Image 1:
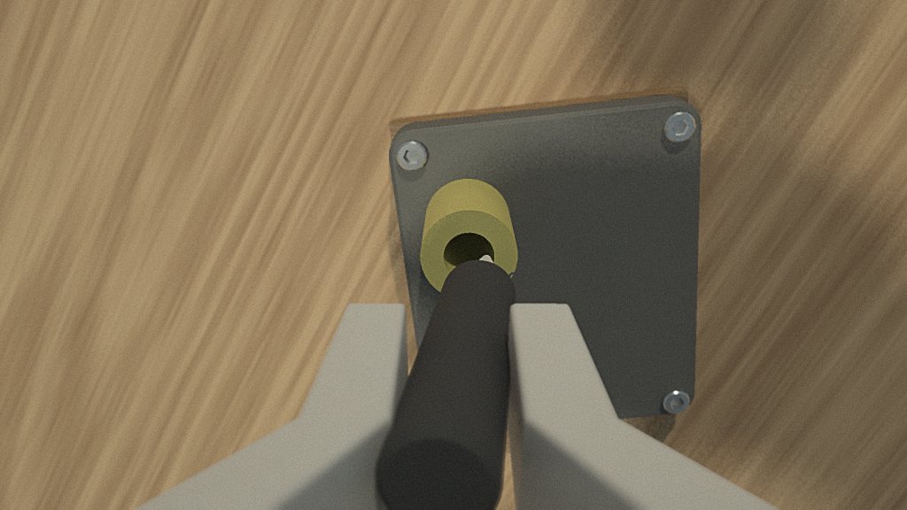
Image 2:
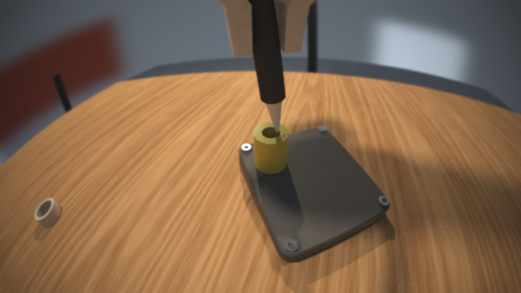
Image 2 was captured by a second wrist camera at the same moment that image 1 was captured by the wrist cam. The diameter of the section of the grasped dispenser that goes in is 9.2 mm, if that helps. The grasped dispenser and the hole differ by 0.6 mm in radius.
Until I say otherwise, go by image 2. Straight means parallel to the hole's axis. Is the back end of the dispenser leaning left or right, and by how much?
Left, 7°
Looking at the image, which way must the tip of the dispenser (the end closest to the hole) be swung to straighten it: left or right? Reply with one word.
left
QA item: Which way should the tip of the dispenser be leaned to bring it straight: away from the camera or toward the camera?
The tip should be leaned 3° away from the camera.
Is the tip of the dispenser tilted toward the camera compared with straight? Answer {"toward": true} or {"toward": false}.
{"toward": true}
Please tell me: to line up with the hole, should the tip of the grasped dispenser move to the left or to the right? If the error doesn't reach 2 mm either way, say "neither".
left
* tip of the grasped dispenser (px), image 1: (486, 259)
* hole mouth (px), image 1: (468, 256)
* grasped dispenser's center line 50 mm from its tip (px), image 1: (461, 372)
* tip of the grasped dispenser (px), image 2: (277, 131)
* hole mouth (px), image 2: (271, 132)
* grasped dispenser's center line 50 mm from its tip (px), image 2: (265, 40)
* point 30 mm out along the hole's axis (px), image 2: (271, 82)
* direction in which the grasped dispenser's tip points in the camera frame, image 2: [0.15, 0.77, 0.62]
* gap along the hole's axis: 0 mm
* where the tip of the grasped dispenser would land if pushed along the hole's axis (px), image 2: (277, 131)
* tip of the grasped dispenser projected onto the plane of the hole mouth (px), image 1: (486, 258)
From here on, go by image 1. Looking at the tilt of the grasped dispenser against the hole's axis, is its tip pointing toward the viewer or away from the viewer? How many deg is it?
away, 5°
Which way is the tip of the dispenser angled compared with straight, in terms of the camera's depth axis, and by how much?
Away from the camera, 5°
